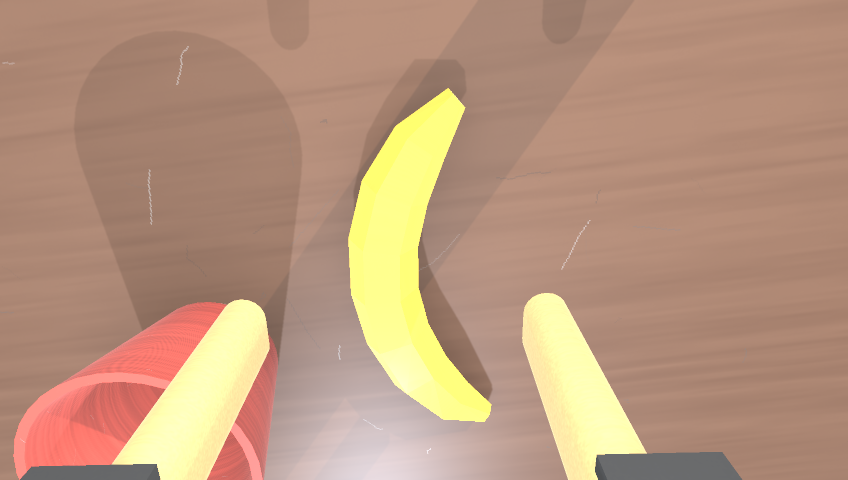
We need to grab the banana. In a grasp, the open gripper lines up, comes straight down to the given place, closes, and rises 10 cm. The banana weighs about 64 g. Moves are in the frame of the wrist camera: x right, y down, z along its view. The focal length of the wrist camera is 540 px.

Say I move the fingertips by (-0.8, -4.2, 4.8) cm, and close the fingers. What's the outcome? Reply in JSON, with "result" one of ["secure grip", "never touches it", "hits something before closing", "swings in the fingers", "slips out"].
{"result": "secure grip"}

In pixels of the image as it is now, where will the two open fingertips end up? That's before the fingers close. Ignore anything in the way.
(281, 206) and (480, 202)
